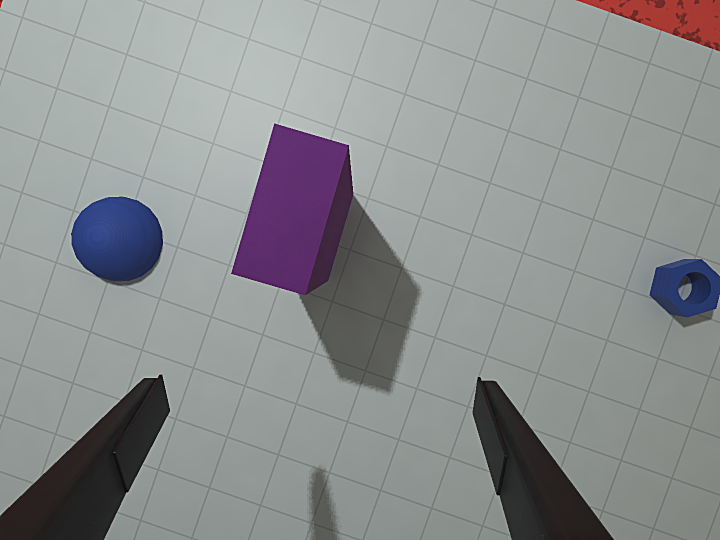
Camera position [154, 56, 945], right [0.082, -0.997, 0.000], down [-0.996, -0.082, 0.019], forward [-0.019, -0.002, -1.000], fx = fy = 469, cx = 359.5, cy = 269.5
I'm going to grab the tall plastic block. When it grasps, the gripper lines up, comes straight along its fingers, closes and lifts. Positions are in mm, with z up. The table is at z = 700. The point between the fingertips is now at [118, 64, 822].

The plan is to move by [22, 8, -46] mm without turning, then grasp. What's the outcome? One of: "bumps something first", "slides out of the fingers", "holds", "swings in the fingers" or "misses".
slides out of the fingers

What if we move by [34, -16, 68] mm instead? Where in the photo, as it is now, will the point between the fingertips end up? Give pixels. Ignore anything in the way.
[434, 280]

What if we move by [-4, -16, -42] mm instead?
[374, 374]

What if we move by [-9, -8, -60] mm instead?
[352, 374]

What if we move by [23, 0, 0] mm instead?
[327, 307]

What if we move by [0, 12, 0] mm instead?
[273, 390]

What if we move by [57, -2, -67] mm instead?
[349, 207]

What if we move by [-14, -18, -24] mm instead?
[381, 422]
